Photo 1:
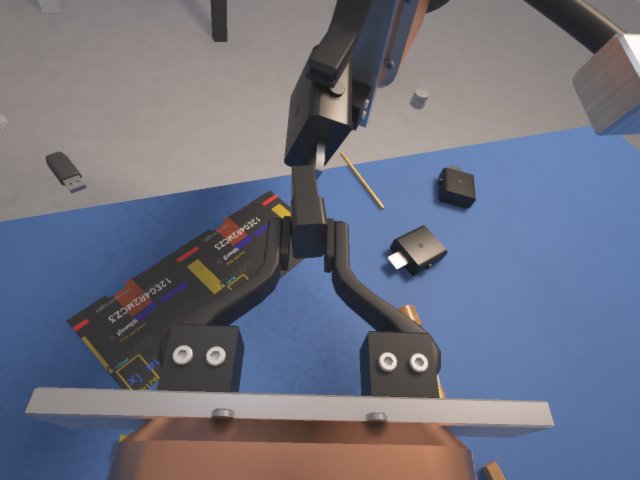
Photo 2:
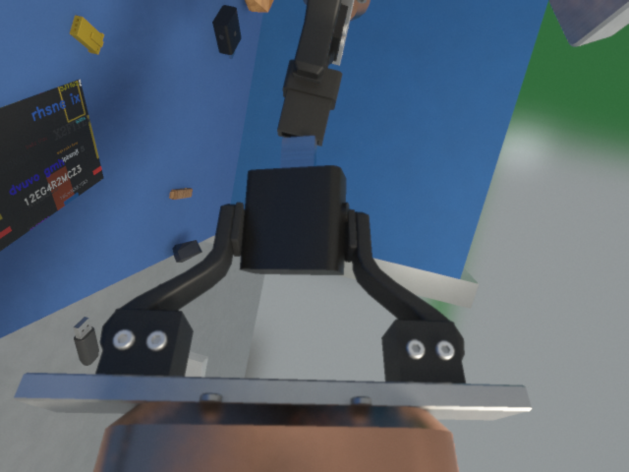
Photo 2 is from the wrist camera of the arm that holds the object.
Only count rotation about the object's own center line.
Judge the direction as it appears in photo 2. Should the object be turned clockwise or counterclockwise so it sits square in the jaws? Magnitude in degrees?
clockwise, 19°
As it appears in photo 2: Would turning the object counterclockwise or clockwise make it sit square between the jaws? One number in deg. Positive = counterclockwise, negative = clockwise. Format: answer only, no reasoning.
-19
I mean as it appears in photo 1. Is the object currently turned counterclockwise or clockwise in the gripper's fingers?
clockwise
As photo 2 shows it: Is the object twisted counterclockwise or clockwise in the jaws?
counterclockwise
